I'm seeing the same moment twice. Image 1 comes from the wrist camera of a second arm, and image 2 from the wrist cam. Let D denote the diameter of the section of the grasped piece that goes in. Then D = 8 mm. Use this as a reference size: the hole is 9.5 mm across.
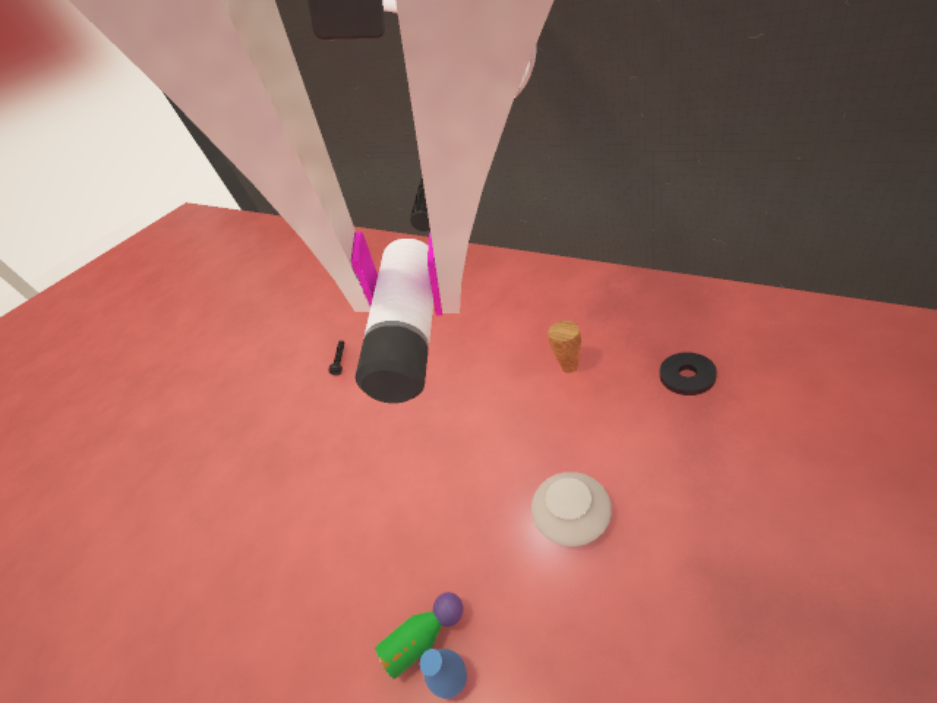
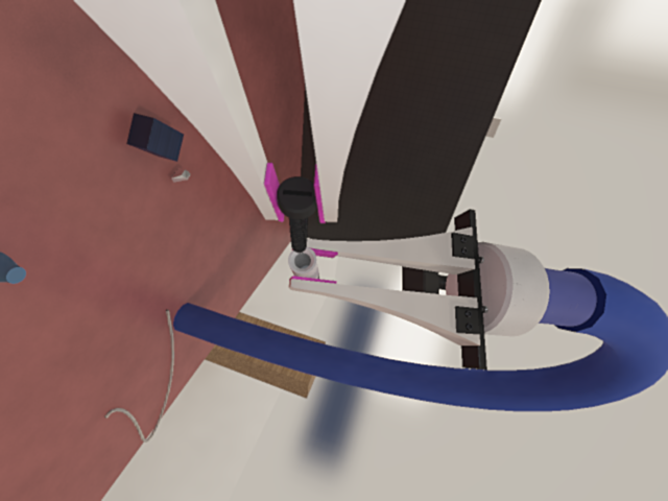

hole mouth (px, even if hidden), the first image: [410, 261]
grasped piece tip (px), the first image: [421, 222]
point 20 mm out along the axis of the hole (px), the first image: [416, 222]
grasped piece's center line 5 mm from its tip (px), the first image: [424, 212]
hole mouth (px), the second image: [302, 259]
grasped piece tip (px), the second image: [299, 246]
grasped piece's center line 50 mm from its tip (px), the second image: [297, 193]
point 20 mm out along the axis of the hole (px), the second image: [298, 249]
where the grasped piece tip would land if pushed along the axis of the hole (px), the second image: [302, 257]
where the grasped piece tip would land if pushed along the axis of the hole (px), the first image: [415, 261]
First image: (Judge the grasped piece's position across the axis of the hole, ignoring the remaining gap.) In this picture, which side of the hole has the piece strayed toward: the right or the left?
It has strayed toward the right.
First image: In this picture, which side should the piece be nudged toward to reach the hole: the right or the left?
It should be nudged toward the left.
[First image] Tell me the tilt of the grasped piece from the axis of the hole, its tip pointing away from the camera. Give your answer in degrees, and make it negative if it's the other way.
6
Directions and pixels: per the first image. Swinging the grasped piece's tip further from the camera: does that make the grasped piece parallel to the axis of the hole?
no
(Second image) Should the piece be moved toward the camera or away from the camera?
toward the camera
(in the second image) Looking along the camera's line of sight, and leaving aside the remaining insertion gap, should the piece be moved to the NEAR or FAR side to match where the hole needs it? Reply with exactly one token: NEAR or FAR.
NEAR
